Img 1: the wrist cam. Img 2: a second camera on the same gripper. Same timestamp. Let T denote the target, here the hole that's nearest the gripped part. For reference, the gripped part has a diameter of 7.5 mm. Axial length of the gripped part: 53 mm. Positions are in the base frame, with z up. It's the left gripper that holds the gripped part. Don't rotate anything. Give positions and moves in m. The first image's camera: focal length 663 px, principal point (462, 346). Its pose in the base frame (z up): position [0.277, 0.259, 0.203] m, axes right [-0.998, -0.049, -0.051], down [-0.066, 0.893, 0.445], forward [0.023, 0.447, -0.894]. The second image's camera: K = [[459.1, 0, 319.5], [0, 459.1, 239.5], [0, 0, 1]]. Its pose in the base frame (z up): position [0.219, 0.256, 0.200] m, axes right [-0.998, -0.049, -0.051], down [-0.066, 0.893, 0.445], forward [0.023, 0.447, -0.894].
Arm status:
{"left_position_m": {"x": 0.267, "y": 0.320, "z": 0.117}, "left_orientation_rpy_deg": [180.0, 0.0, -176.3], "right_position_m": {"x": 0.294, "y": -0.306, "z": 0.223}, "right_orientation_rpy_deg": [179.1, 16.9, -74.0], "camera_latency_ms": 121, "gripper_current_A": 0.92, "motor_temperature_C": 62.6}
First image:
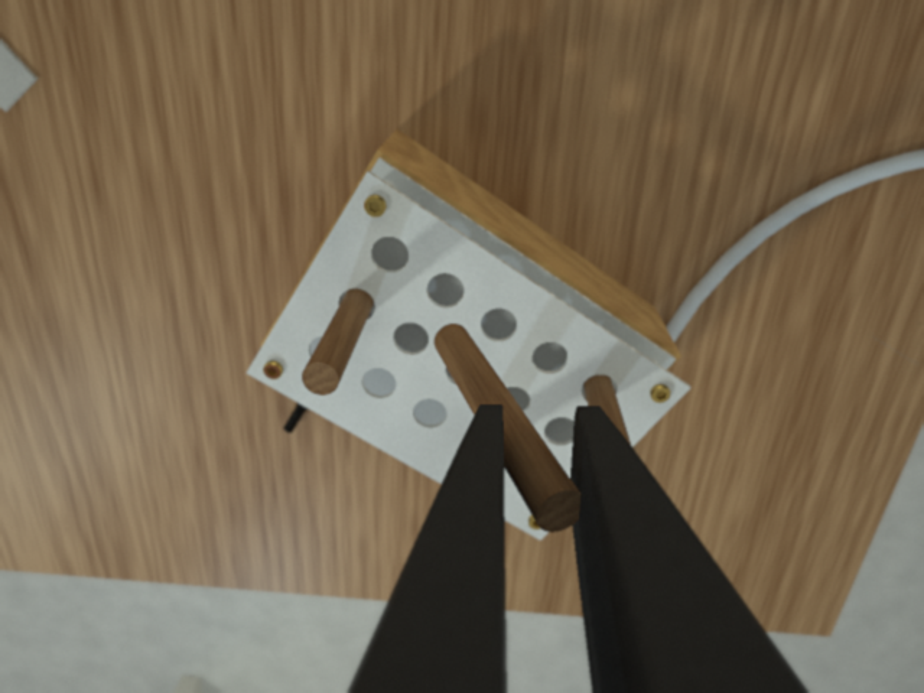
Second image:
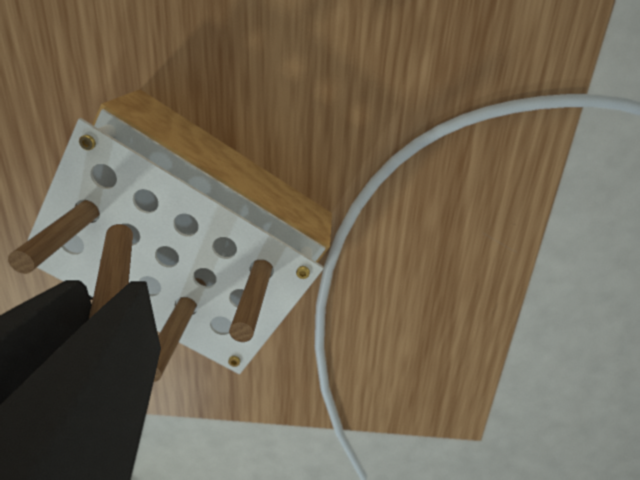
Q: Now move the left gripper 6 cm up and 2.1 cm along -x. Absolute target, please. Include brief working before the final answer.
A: Now at {"x": 0.267, "y": 0.320, "z": 0.117}
Move by {"x": -0.021, "y": 0.000, "z": 0.060}
x: 0.267 - 0.021 = 0.246
y: 0.320 + 0.000 = 0.320
z: 0.117 + 0.060 = 0.177
Answer: {"x": 0.246, "y": 0.320, "z": 0.177}
